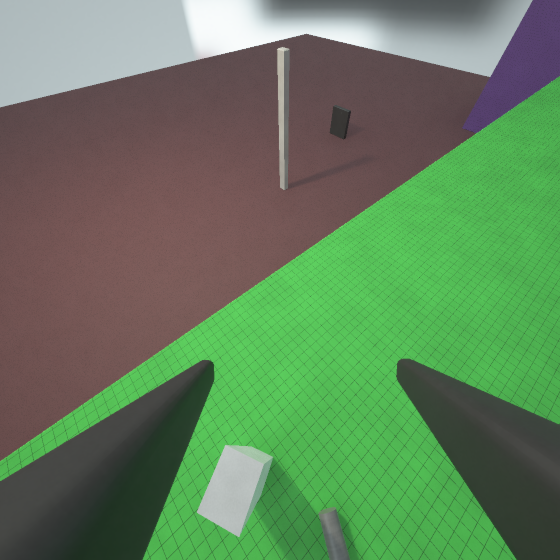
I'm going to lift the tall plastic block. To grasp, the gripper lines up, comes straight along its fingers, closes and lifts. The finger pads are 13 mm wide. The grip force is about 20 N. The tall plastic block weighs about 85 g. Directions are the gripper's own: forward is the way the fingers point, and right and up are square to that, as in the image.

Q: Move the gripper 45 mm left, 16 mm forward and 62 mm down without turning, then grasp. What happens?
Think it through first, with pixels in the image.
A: Open fingertips: (153, 452) and (300, 451)
Their height above the table: 121 mm
Way in: clear.
The fingers overlap it by 19 mm from their tips.
Width at the pads: 30 mm
Once gripped, the pads press on it head-on.
Weight: about 85 g
Center of mass: (247, 475)
The pads can hold that.
Answer: It's held firmly, and lifts cleanly.

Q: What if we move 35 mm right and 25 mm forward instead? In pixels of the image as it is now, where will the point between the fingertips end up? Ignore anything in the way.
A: (361, 346)

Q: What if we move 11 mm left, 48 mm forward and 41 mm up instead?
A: (281, 272)

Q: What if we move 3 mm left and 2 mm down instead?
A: (299, 373)

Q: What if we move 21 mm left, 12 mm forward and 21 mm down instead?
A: (265, 394)

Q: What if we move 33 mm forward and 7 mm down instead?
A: (300, 352)

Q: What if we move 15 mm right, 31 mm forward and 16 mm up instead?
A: (326, 316)

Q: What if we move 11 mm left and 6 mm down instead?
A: (283, 381)

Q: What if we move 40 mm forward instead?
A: (299, 336)
